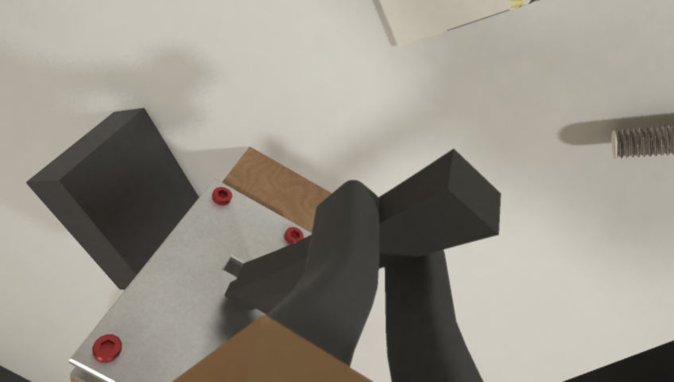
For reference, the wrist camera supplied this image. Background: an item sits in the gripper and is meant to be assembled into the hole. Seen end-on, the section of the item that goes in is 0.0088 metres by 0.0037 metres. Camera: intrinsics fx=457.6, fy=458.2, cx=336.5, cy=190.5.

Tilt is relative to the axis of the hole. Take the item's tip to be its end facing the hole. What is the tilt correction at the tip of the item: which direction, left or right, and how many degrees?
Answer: Right, 18°
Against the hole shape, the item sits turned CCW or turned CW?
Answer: CCW
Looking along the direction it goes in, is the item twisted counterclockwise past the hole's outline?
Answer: Yes.
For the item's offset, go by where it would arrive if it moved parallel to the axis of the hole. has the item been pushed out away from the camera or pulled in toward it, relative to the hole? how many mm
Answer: pulled in toward the camera, 8.9 mm
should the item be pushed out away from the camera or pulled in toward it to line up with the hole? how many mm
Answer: pushed out away from the camera, 8.9 mm
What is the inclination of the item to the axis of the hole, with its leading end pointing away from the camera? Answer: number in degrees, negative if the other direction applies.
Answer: 3
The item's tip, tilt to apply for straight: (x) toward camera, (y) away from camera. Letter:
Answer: x
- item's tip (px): (237, 298)
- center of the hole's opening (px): (242, 270)
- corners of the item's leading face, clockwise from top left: (229, 287), (249, 299), (245, 309), (224, 296)
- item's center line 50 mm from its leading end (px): (359, 243)
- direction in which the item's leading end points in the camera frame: [-0.63, 0.37, 0.68]
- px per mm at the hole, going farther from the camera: 3.1
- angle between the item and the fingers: 73°
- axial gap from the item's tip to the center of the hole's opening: 1.3 mm
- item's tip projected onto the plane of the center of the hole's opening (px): (236, 300)
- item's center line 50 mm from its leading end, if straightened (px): (296, 189)
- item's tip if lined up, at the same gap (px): (243, 268)
